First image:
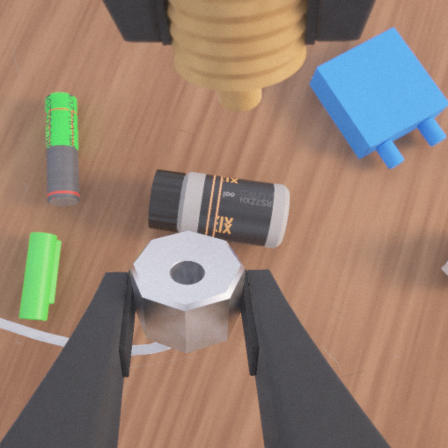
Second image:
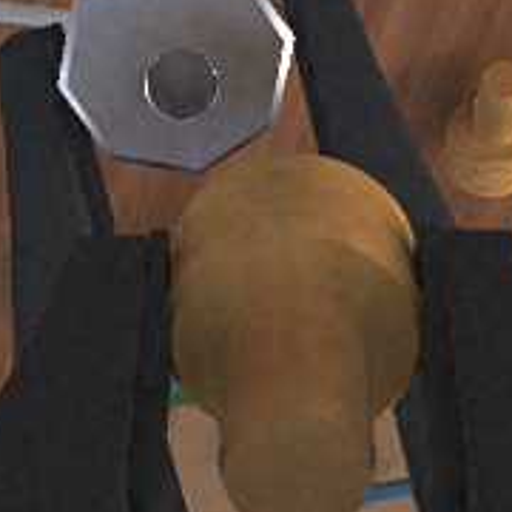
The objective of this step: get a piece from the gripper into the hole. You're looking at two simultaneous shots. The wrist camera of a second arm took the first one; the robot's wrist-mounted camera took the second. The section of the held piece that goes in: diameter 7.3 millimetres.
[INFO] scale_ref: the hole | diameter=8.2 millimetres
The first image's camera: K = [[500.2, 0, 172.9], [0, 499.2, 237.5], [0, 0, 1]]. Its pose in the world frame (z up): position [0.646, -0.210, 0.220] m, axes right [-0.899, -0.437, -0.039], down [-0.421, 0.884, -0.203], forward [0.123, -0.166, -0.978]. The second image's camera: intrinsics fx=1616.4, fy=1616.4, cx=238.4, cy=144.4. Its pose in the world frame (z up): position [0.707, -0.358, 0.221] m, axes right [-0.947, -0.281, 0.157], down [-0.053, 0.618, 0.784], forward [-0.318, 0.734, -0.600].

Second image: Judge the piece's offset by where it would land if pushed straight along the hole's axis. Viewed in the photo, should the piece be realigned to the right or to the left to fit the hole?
Left
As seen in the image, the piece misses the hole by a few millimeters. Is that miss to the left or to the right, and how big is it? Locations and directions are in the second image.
To the right, 10.4 mm
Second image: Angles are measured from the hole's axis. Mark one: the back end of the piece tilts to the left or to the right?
left
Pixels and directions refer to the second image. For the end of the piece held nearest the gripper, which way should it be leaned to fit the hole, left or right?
right
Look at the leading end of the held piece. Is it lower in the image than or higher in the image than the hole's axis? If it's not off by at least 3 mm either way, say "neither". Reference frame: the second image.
neither
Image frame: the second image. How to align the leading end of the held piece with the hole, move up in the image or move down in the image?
up
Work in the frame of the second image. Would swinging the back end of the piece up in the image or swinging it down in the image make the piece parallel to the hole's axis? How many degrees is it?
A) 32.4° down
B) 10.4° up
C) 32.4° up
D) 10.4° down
B
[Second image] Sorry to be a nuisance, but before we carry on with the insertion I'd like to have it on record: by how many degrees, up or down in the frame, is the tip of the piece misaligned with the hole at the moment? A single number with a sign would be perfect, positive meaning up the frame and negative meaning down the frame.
+10.4°
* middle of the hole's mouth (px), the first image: (187, 272)
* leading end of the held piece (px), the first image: (239, 99)
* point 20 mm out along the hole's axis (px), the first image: (185, 203)
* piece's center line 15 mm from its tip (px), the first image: (238, 13)
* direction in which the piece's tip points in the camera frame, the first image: [0.12, 0.64, 0.76]
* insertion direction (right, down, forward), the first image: [0.03, 0.77, 0.64]
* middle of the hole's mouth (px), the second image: (181, 85)
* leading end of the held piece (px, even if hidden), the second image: (291, 216)
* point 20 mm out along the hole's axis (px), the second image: (179, 128)
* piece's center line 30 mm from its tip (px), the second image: (296, 411)
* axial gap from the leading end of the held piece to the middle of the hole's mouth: 44.8 mm
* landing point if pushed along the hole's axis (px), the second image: (271, 100)
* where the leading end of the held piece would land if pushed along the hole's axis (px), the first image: (229, 284)
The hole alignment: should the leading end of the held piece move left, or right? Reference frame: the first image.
left
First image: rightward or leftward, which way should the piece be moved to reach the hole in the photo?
leftward
